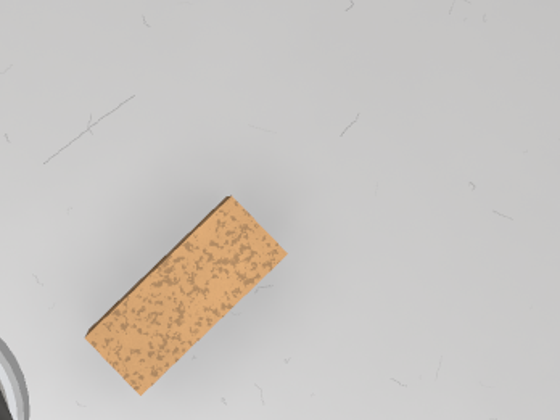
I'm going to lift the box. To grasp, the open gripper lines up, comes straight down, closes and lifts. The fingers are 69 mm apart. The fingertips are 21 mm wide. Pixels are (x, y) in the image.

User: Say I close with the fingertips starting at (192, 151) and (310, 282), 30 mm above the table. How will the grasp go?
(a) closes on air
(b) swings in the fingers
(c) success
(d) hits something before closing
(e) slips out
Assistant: c
